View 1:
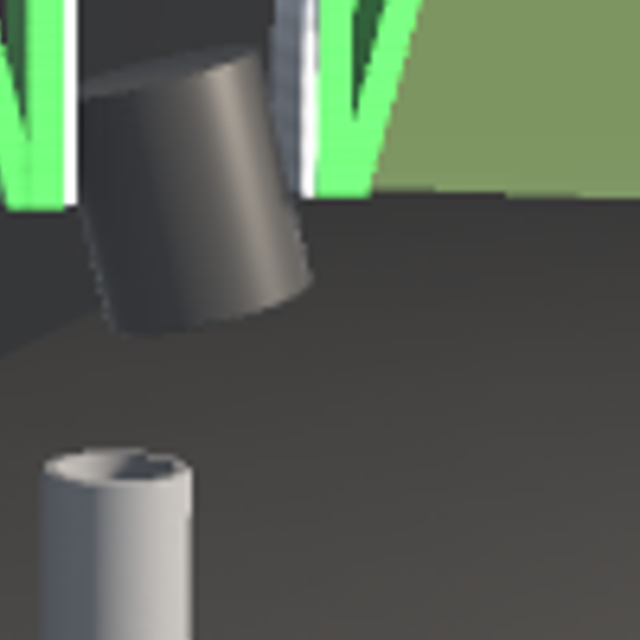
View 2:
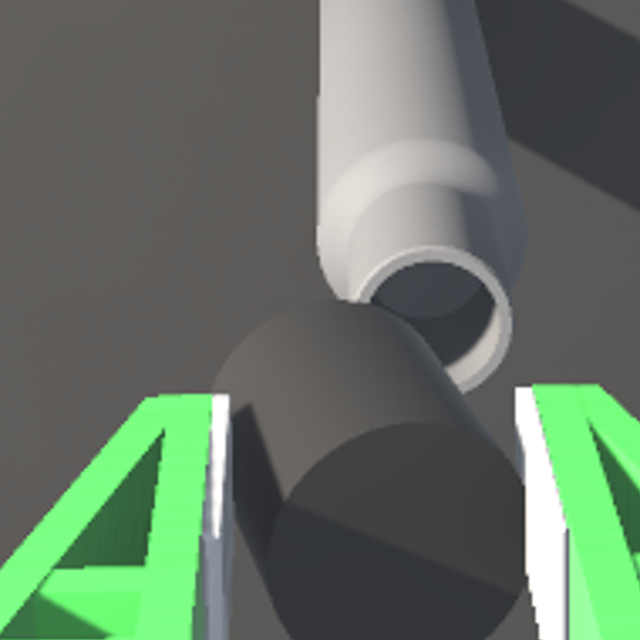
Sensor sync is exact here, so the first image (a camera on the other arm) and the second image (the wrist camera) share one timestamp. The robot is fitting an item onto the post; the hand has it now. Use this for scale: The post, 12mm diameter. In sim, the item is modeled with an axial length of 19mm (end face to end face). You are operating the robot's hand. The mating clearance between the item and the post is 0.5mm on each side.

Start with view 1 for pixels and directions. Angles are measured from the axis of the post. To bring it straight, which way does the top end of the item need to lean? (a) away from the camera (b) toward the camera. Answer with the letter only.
a
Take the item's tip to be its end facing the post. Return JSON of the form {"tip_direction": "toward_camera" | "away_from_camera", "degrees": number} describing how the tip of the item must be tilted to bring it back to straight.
{"tip_direction": "toward_camera", "degrees": 2}
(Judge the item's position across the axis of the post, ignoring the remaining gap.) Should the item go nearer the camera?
Yes
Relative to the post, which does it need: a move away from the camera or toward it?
toward
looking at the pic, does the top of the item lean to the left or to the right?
left
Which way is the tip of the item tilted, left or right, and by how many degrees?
Right, 14 degrees
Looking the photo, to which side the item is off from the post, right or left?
Right
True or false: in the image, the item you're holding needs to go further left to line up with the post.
True
